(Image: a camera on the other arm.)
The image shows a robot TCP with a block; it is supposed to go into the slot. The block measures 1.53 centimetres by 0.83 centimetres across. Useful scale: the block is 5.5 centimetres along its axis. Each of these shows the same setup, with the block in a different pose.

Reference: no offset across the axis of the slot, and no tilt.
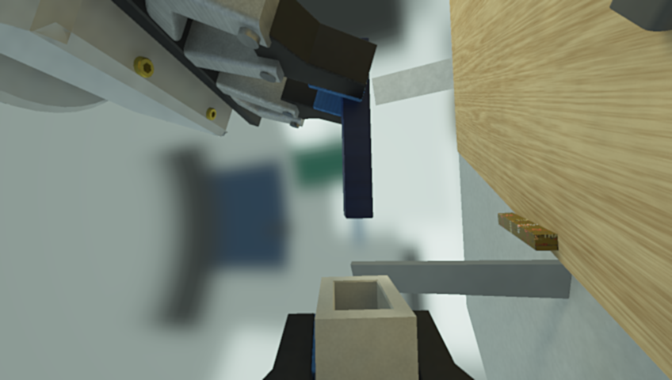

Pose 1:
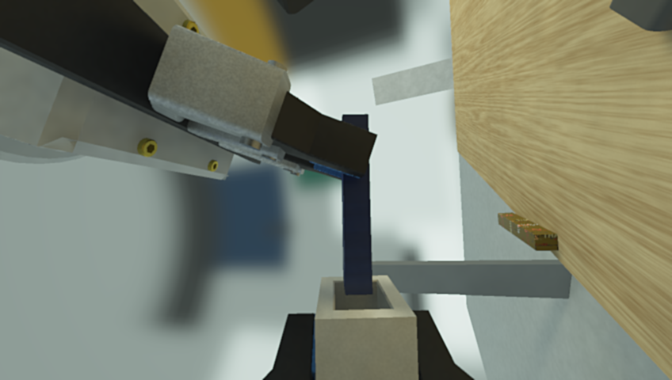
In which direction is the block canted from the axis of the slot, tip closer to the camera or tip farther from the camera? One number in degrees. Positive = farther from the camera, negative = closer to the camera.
0
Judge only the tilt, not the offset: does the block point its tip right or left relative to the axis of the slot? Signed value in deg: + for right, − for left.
0
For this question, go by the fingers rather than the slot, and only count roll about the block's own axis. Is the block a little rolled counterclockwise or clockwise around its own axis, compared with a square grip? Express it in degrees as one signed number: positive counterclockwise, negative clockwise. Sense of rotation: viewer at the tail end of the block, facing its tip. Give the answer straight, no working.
0
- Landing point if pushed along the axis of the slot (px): (356, 290)
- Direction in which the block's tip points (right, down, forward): [0.02, 1.00, -0.04]

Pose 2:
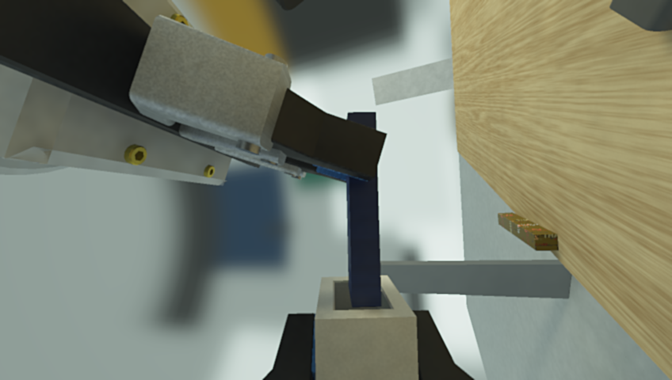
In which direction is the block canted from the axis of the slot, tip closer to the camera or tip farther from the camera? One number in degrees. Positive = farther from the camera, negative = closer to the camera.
0
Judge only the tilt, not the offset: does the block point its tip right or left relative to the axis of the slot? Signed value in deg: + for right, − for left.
0
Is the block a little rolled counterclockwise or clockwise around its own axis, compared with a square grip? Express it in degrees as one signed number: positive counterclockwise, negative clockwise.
0
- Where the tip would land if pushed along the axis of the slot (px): (363, 296)
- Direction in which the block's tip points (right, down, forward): [0.02, 1.00, -0.04]

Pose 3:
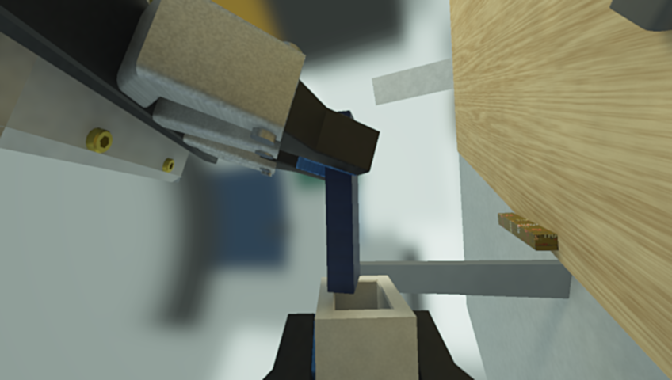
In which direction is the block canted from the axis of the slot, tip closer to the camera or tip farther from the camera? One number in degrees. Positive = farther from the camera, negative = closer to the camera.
2
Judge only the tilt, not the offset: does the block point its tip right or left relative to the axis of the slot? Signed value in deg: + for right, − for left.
0
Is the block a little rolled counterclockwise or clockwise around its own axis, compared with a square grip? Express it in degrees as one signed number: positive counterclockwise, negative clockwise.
-28
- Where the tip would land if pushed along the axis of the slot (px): (345, 290)
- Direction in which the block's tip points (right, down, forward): [0.02, 1.00, 0.00]

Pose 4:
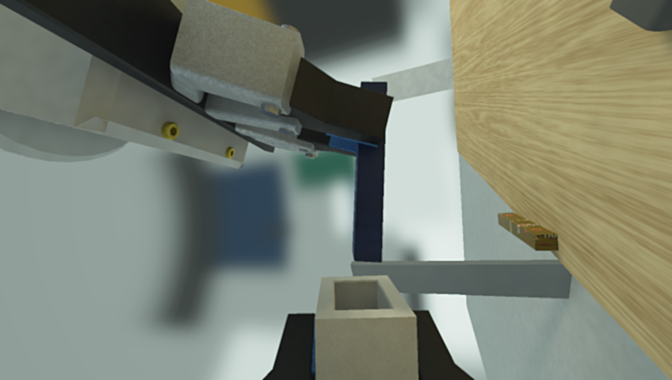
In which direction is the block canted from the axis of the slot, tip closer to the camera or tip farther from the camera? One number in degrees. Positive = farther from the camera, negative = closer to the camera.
-2
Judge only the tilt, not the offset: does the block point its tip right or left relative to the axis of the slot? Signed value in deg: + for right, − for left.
-4
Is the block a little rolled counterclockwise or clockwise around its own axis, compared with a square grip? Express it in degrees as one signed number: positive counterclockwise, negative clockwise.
0
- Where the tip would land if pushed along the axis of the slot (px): (366, 292)
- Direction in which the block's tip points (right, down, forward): [-0.04, 1.00, -0.07]

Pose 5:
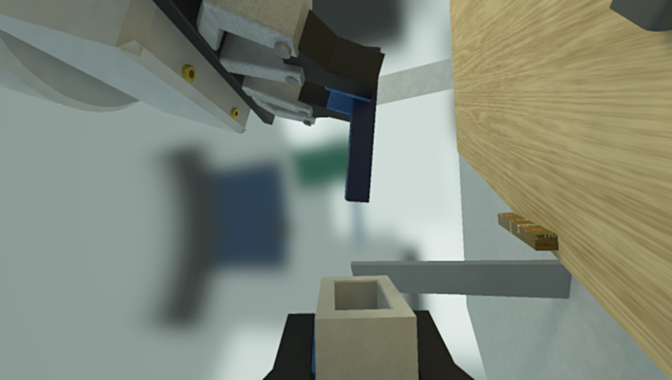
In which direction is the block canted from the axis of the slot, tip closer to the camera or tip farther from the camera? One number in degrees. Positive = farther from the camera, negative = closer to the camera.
2
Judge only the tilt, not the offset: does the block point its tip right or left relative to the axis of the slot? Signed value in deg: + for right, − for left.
-5
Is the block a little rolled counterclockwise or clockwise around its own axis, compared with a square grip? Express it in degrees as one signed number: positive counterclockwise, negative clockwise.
0
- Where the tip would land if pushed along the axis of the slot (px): (357, 278)
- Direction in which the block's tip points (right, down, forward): [-0.07, 1.00, 0.01]

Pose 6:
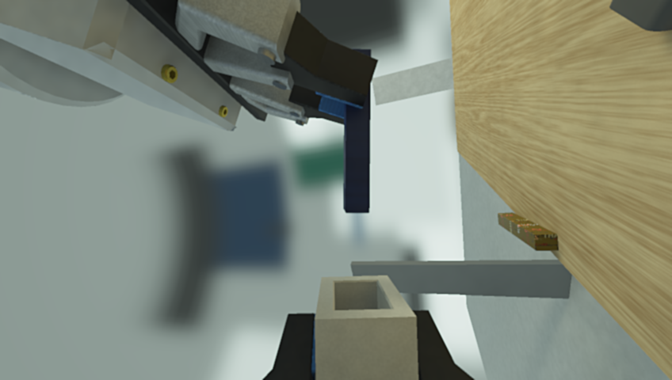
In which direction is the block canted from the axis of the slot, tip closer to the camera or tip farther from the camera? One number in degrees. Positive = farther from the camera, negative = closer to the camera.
2
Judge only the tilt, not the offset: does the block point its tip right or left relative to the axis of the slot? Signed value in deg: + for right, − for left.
-2
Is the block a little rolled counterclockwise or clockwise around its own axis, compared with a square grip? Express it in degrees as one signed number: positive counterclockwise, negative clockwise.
0
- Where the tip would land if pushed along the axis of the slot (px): (357, 282)
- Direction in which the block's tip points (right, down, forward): [-0.01, 1.00, 0.01]

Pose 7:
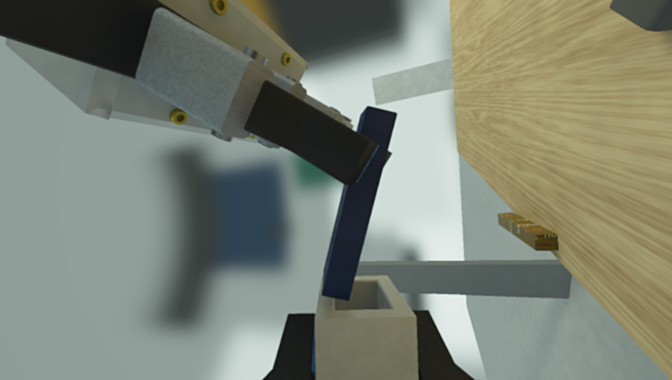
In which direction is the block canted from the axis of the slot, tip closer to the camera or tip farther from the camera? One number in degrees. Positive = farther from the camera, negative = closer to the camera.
11
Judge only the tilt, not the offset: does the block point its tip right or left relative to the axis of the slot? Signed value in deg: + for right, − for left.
-14
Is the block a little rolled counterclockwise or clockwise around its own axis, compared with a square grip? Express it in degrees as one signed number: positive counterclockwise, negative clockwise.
22
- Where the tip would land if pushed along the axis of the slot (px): (334, 292)
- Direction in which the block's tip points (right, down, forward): [-0.22, 0.96, 0.16]
